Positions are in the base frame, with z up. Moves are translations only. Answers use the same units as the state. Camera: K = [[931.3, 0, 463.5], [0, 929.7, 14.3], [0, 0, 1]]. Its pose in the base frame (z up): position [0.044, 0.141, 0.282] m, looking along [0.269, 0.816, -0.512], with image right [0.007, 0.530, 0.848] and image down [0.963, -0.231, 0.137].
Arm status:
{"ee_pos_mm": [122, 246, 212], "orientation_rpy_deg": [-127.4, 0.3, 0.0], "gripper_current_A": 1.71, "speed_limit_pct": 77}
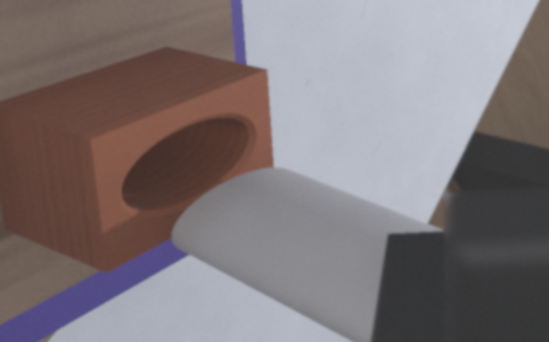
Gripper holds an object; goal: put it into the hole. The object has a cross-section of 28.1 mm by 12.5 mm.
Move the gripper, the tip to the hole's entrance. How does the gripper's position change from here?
[-10, -6, -5]

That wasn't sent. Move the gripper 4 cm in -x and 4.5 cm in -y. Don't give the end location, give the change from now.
[-40, -45, 0]
